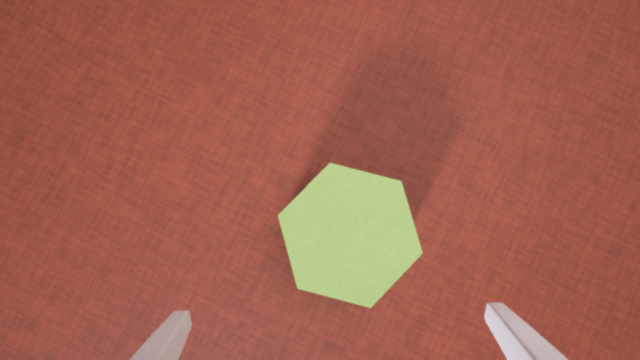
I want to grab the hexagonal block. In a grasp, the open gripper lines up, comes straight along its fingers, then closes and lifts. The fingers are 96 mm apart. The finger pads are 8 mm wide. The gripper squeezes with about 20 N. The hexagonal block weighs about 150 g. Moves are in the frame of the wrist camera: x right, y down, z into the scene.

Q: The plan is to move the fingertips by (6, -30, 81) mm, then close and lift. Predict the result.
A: It's held firmly, and lifts cleanly.
